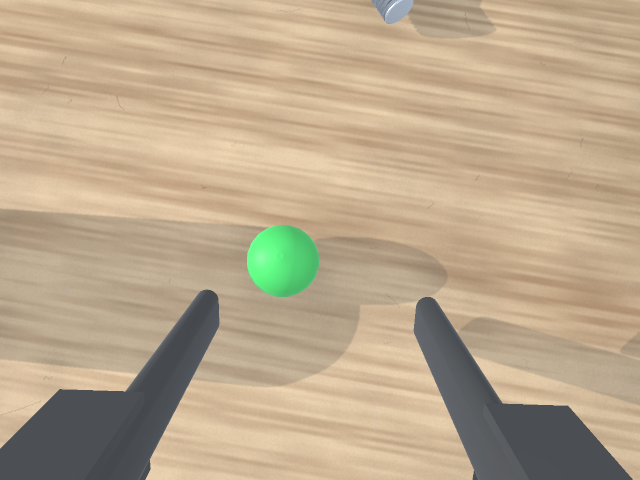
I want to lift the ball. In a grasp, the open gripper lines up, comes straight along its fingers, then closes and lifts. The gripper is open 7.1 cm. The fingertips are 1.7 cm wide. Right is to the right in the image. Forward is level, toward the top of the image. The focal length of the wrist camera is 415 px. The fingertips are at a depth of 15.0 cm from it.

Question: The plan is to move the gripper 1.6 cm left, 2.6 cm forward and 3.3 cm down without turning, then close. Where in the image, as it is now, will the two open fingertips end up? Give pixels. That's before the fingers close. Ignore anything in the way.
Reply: (202, 253) and (359, 258)

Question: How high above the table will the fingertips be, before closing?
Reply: 1.4 cm

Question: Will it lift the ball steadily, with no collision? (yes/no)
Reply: yes

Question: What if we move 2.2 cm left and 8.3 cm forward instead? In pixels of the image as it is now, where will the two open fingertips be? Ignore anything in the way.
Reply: (172, 99) and (351, 105)
